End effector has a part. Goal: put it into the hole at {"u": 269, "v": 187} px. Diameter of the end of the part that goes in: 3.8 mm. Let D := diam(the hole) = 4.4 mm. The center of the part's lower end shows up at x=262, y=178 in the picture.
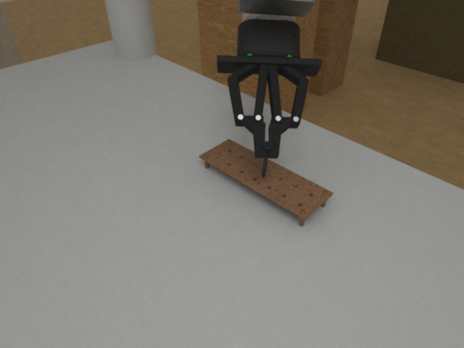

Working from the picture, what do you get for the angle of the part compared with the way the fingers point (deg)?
63 degrees
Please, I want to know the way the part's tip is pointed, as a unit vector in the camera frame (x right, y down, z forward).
[-0.03, 0.63, 0.78]
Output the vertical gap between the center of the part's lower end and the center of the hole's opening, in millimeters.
10 mm
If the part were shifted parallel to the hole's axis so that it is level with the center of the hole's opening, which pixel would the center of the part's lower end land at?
x=262, y=186
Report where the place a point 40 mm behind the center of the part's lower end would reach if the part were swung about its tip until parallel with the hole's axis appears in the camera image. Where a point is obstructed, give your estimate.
x=264, y=142
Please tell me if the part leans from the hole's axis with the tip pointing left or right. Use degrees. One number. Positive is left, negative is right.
4
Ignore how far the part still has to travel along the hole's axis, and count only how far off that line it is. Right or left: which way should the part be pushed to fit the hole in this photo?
It should be pushed to the right.
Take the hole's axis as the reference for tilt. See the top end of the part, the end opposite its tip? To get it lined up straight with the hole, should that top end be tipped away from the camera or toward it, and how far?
Away from the camera, 12 degrees.
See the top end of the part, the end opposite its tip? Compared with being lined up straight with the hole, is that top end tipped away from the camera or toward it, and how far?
Toward the camera, 12 degrees.
